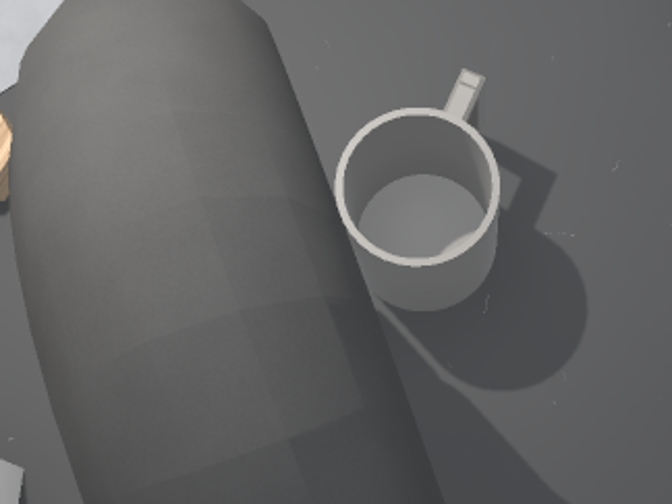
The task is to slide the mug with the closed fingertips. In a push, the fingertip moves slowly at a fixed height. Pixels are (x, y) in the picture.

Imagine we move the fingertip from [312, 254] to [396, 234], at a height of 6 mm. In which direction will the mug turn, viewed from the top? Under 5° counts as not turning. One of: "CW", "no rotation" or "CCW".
no rotation
